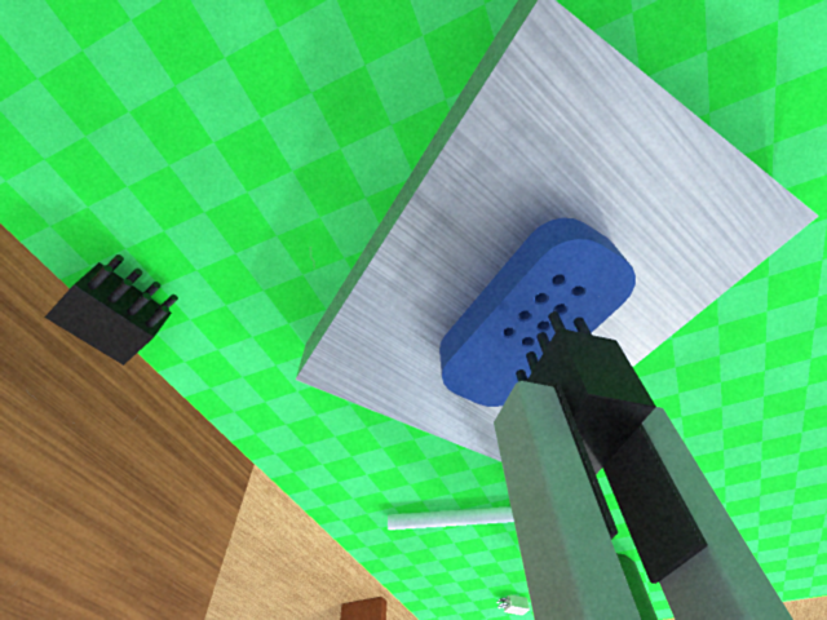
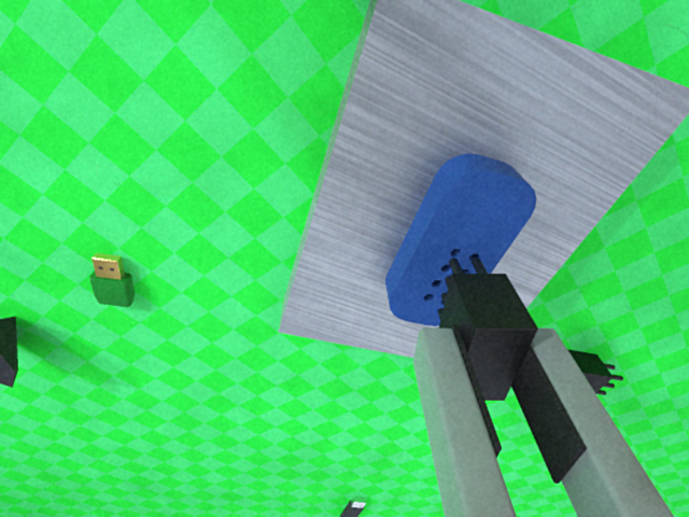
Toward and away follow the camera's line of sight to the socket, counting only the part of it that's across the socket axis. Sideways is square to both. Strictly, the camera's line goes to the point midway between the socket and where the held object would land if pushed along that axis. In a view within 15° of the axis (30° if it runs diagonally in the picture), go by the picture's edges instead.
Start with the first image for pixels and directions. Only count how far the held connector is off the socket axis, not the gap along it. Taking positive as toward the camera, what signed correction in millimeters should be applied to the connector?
+4.8 mm

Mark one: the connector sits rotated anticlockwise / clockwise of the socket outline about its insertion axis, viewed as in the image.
anticlockwise

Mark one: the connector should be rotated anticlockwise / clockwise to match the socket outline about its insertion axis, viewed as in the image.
clockwise

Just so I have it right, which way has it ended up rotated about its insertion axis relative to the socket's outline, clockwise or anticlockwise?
Anticlockwise

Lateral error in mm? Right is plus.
-2.5 mm
